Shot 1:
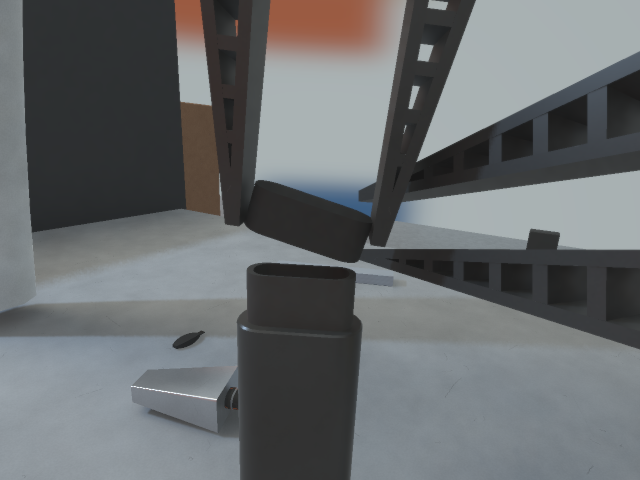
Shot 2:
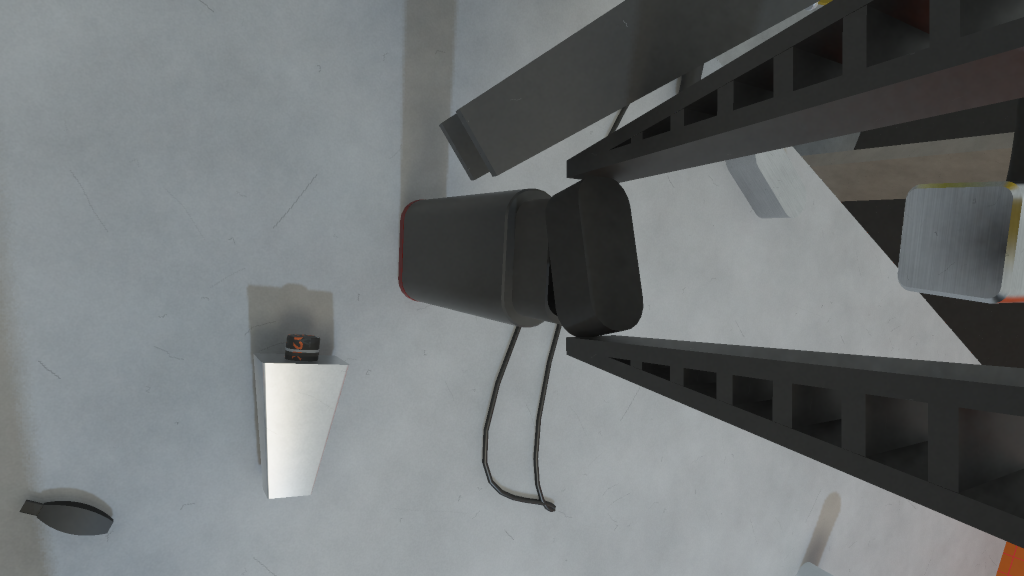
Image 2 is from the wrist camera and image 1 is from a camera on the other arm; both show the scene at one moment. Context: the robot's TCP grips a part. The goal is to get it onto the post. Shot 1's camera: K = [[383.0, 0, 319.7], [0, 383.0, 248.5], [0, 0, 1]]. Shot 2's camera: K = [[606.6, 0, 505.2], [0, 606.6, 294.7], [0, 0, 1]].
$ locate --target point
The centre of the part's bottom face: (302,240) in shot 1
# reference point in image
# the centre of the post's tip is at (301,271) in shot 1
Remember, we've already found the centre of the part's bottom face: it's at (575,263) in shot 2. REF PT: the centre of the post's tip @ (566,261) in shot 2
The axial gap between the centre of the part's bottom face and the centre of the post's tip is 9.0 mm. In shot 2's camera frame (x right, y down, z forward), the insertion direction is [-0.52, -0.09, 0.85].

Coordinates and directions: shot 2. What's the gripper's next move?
Swing the part's tail end 16° down in the image, pivoting on its leading end. Shift the part 0.0037 m farther from the camera. Then guide it straight on.
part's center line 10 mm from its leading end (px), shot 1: (311,211)
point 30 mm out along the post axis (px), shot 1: (304,175)
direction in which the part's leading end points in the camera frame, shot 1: [-0.31, 0.90, 0.30]
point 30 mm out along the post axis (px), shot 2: (644,266)
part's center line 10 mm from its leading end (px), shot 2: (601,254)
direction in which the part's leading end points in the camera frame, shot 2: [-0.53, 0.19, 0.83]
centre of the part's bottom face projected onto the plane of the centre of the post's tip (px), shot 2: (555,262)
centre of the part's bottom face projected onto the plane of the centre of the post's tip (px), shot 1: (301,267)
